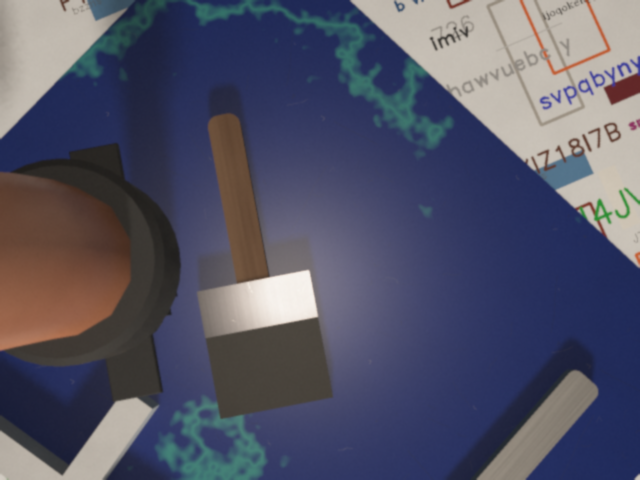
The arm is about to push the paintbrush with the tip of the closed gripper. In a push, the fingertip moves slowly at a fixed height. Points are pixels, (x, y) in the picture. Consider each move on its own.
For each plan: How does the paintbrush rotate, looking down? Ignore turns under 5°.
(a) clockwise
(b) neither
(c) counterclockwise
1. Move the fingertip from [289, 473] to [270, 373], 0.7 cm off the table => b
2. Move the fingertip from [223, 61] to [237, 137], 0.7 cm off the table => b
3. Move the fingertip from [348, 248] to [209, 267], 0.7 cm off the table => c
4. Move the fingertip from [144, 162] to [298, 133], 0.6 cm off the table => a
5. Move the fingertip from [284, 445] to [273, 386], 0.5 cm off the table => b
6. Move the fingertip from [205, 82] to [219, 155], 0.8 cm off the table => b
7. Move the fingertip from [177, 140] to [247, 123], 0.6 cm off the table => a
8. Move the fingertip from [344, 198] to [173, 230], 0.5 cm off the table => c
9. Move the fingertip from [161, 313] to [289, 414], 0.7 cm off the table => c
